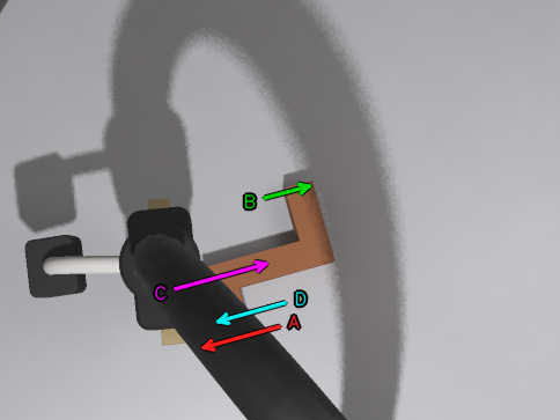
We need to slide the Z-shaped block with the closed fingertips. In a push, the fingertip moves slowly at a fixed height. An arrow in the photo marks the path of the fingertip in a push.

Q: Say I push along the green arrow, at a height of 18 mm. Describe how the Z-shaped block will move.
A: It slides, and turns clockwise by about 15° (seen from above).
